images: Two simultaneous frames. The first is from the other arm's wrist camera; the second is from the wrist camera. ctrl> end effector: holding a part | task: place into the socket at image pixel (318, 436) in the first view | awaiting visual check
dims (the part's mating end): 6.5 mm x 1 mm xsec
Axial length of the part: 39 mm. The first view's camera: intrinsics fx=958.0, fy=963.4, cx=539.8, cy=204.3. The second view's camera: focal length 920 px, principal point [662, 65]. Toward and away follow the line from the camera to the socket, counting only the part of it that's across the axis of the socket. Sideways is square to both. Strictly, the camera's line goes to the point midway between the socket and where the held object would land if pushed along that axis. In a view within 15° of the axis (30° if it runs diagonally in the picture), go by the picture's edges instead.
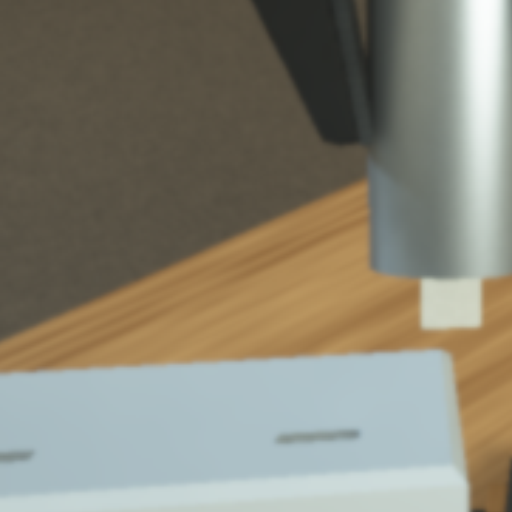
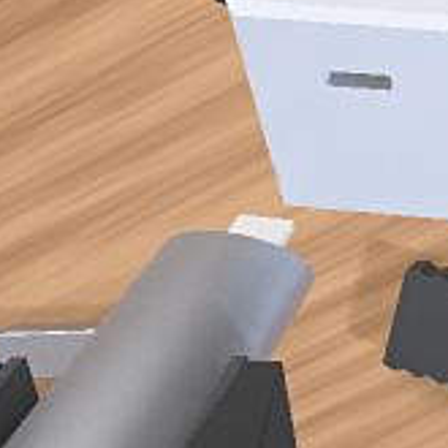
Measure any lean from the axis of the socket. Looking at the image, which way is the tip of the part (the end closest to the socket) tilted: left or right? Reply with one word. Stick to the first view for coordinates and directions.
left
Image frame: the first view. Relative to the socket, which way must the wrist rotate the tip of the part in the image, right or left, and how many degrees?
Right, 2 degrees
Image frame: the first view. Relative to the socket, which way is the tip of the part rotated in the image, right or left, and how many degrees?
Left, 2 degrees
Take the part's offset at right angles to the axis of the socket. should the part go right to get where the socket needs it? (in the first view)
no
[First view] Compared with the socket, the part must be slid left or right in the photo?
Left
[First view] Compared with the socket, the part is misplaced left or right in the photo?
Right
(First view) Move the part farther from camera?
No
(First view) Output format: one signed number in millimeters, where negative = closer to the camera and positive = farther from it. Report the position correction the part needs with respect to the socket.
-18.6
